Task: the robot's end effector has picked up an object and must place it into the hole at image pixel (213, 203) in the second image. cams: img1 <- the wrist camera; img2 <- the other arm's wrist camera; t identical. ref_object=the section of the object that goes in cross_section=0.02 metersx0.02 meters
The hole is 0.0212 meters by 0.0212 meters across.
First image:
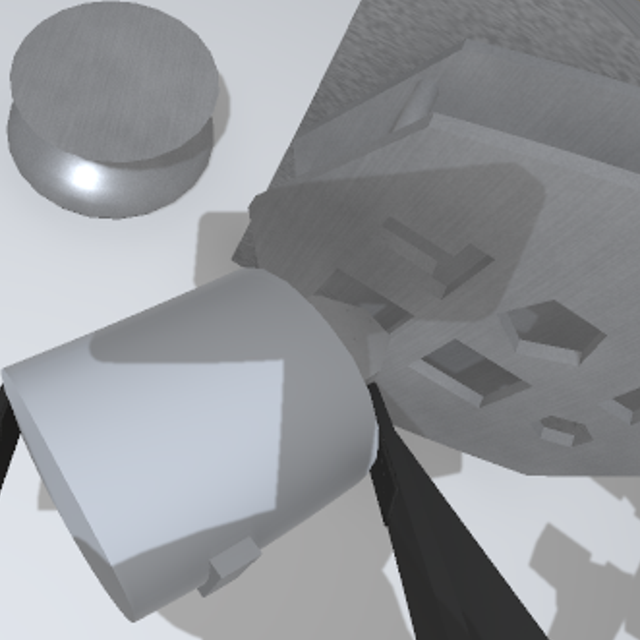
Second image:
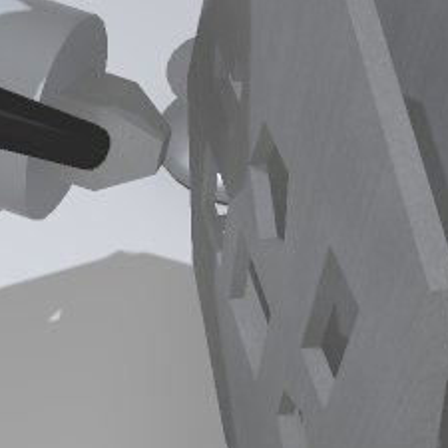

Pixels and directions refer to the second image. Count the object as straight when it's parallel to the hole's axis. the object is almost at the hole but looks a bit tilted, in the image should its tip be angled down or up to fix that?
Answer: its tip should be angled up.

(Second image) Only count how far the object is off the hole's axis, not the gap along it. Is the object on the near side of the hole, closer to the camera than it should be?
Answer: Yes

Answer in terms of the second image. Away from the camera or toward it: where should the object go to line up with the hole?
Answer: Away from it

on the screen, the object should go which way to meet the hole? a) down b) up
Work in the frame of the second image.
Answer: a

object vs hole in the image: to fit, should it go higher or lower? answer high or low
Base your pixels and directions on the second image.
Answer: low

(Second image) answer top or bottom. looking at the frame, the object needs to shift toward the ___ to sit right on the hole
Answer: bottom

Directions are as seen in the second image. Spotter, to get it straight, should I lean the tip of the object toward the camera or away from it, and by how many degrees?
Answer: Away from the camera, 18°

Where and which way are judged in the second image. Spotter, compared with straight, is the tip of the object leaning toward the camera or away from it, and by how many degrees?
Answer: Toward the camera, 18°
